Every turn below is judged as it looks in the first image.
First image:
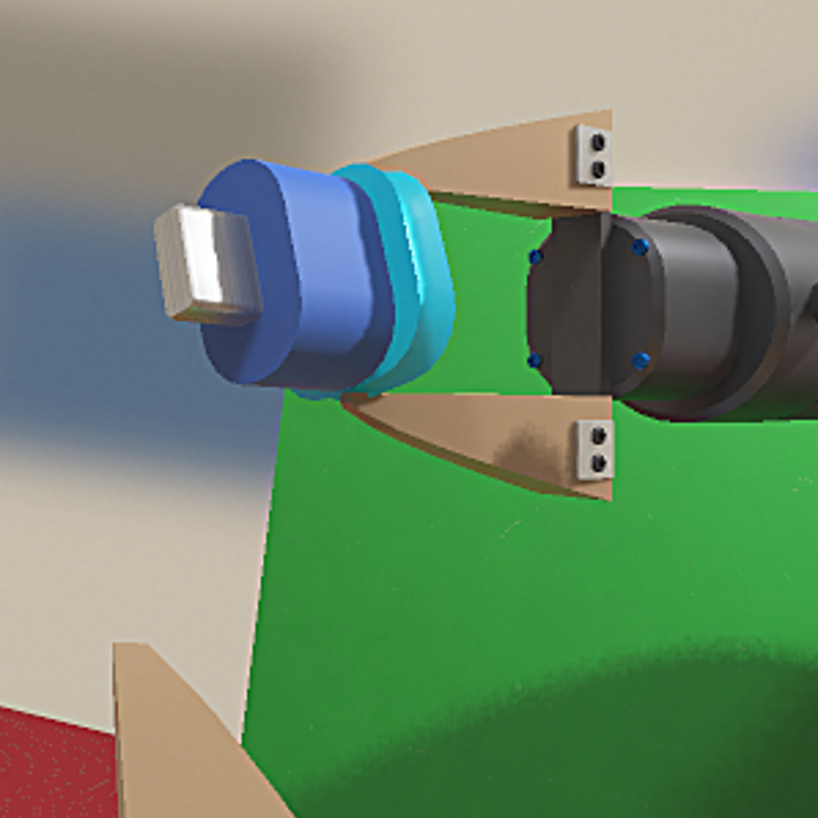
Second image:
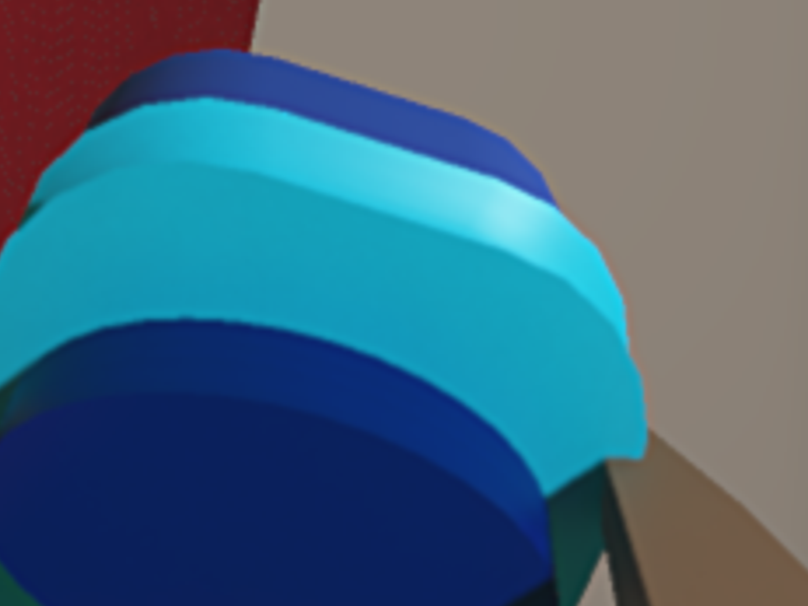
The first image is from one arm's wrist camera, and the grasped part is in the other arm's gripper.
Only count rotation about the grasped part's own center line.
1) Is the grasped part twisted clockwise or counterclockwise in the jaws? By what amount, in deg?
18 degrees counterclockwise
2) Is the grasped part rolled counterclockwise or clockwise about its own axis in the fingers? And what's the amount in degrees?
18 degrees counterclockwise
